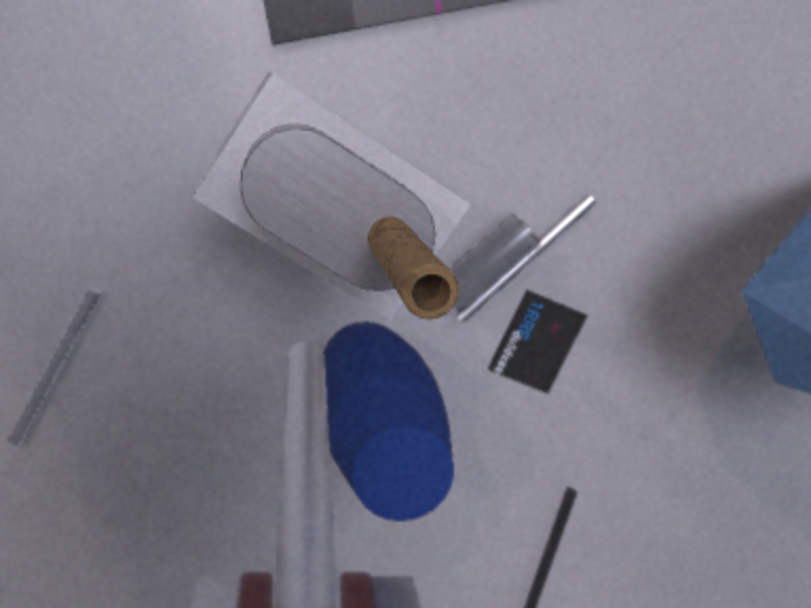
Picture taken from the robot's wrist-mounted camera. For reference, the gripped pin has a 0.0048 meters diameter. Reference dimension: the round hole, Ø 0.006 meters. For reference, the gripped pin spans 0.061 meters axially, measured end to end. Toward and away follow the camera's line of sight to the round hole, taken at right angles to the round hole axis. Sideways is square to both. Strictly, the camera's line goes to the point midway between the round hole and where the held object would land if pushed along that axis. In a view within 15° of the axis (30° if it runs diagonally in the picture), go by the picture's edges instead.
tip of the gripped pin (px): [305, 358]
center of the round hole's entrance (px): [431, 292]
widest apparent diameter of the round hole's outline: 39 px
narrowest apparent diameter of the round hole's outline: 37 px
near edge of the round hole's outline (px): [424, 275]
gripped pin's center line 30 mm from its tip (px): [306, 514]
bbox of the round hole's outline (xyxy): [411, 273, 450, 311]
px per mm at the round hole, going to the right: 6.6
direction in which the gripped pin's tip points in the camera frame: [0.00, -0.20, 0.98]
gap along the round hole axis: 14 mm
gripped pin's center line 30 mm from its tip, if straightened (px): [328, 501]
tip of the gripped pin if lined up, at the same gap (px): [457, 327]
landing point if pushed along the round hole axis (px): [299, 319]

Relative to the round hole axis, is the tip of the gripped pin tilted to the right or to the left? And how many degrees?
right, 4.3°

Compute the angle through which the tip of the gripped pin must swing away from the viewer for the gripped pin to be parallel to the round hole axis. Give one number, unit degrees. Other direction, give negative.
+0.7
